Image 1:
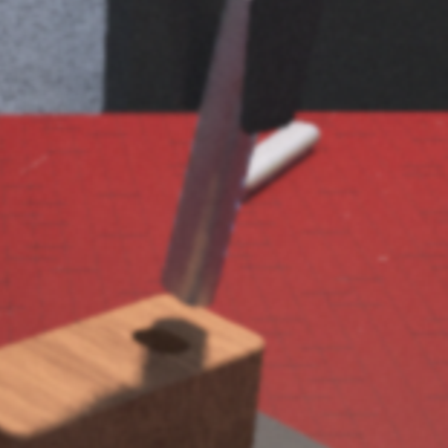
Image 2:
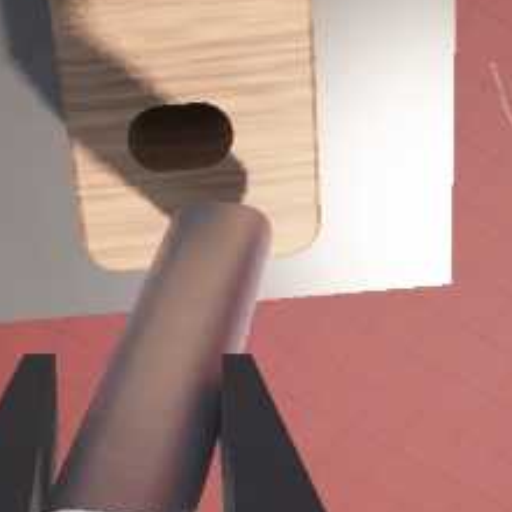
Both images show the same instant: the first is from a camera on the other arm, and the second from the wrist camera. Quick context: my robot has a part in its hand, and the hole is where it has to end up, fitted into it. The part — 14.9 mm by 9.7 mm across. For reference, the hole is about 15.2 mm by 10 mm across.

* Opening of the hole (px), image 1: (160, 340)
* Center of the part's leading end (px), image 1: (187, 290)
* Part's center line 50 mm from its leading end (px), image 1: (237, 87)
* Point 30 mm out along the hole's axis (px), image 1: (168, 215)
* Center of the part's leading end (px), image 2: (221, 233)
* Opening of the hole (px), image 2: (180, 137)
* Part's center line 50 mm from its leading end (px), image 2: (149, 432)
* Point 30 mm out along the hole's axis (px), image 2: (183, 224)
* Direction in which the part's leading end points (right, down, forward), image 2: [0.19, -0.53, 0.83]
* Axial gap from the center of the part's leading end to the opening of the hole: 8 mm
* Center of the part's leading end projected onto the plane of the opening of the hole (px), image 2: (219, 211)
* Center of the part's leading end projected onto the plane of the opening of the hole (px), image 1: (184, 320)
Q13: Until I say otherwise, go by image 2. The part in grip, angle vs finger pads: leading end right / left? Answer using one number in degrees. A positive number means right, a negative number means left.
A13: +11.2
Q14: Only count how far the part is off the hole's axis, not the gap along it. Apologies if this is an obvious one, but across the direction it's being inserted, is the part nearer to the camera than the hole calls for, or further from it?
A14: further
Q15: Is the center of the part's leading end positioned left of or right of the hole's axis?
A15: Right
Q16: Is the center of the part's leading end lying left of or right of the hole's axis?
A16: Right
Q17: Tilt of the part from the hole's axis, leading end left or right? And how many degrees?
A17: Right, 11.3°
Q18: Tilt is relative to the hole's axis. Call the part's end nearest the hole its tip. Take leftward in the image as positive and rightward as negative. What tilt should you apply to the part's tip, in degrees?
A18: 11.3°
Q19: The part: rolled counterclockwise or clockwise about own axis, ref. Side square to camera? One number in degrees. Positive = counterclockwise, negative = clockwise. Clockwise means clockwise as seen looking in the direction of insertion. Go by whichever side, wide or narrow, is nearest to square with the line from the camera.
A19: +16.5
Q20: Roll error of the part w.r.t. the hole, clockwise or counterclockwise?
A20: Clockwise
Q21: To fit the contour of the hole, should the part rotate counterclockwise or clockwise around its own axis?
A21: Counterclockwise
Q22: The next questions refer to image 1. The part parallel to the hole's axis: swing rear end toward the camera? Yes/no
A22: No
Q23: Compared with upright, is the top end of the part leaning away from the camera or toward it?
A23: toward
